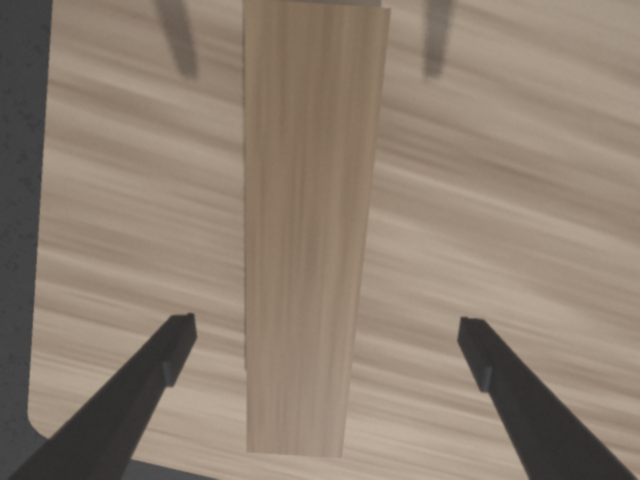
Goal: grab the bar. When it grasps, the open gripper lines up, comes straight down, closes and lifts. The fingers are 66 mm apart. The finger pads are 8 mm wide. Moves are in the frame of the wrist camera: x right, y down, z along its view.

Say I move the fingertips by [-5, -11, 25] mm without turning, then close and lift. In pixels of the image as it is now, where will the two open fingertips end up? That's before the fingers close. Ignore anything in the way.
[205, 275] and [417, 277]

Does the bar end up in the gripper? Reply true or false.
false
